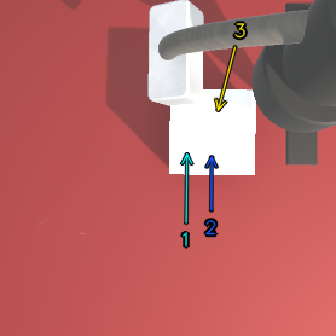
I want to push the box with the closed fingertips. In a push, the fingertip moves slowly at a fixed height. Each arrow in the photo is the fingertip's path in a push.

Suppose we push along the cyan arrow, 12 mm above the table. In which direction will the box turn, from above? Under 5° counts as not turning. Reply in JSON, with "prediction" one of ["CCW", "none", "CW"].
{"prediction": "CW"}
